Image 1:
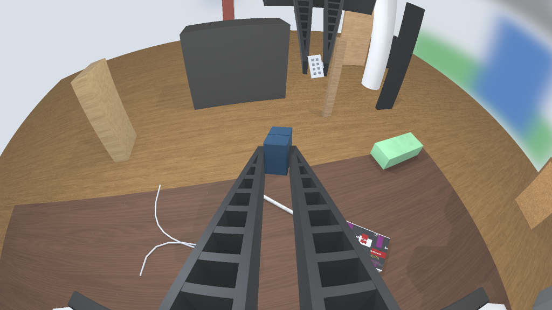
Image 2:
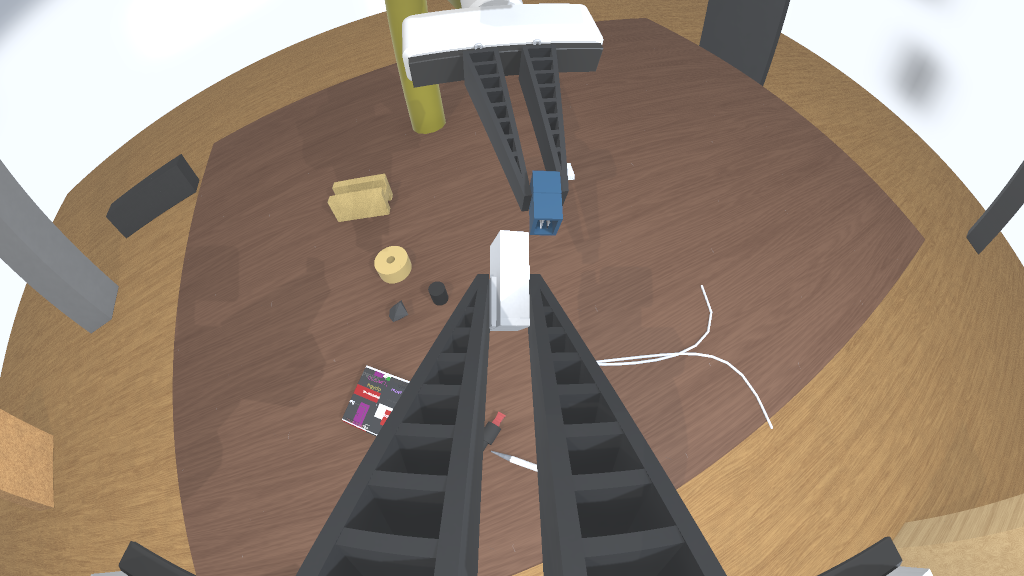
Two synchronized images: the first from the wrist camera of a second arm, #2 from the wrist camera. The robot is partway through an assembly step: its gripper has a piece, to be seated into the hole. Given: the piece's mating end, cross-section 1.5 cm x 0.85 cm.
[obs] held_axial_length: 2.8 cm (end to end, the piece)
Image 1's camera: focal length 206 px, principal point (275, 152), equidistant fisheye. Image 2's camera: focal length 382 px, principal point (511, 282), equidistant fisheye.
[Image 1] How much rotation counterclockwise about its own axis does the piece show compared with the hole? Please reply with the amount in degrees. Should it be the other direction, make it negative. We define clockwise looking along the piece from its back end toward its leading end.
-11
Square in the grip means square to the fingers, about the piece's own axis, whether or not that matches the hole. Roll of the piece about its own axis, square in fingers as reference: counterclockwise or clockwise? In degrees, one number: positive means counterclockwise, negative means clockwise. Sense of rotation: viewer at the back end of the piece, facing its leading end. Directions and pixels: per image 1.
-14
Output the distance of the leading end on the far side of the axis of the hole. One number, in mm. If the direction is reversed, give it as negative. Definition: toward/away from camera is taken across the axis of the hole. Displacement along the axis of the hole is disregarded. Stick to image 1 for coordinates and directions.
-48
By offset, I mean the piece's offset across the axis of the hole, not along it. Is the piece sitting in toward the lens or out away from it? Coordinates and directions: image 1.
in
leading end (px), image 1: (315, 66)
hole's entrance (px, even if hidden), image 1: (282, 141)
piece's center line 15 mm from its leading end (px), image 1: (315, 66)
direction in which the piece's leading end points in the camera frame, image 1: [-0.17, 0.42, -0.89]
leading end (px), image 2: (508, 238)
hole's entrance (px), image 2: (545, 227)
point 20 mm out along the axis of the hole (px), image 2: (547, 270)
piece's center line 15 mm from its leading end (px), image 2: (508, 286)
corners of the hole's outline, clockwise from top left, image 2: (537, 220), (558, 220), (552, 234), (533, 233)
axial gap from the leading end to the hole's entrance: 23 mm
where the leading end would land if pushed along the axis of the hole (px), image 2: (507, 174)
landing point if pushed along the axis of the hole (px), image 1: (316, 69)
